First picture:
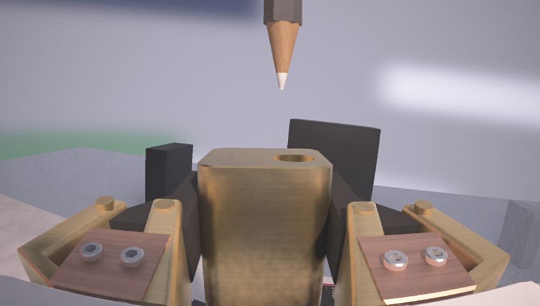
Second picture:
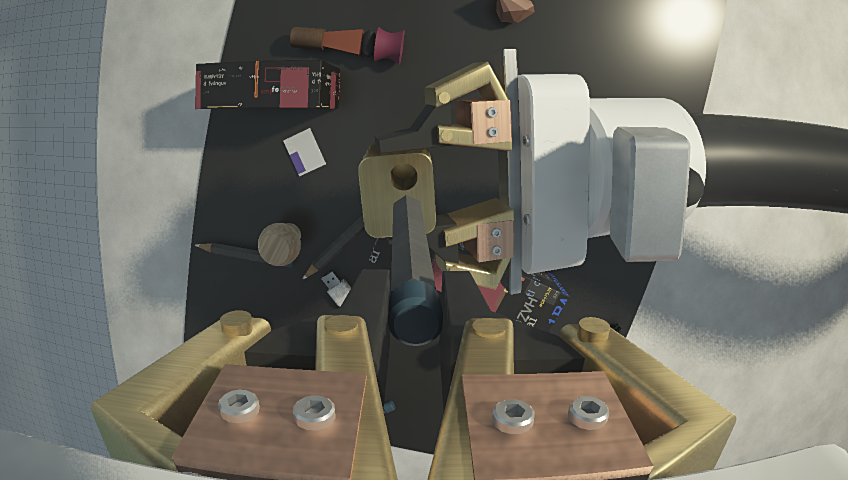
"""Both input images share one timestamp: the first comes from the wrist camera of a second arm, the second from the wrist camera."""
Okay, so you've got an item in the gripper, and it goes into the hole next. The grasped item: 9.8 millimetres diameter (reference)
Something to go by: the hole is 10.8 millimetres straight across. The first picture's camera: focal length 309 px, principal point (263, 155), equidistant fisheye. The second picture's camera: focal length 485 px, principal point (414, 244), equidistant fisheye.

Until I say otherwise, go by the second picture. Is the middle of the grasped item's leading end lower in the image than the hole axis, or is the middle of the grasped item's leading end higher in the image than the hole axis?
lower
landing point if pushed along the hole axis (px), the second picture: (406, 186)
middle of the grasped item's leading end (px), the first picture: (281, 89)
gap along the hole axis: 1.8 cm

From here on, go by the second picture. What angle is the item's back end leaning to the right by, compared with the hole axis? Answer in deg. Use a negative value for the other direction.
1

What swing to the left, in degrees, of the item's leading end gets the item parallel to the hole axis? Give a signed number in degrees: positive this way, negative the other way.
-1
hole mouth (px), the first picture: (294, 157)
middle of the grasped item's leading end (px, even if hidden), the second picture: (406, 197)
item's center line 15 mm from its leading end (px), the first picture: (282, 31)

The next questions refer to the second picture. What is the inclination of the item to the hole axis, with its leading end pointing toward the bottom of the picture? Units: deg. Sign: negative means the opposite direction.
1

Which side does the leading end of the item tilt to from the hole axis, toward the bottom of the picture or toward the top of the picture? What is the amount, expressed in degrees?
1 degree down
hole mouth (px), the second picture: (403, 177)
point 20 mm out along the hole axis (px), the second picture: (402, 189)
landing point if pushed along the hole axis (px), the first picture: (280, 158)

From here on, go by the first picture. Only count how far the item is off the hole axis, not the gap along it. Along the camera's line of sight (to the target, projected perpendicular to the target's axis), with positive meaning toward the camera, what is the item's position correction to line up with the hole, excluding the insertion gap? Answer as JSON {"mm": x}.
{"mm": -1}
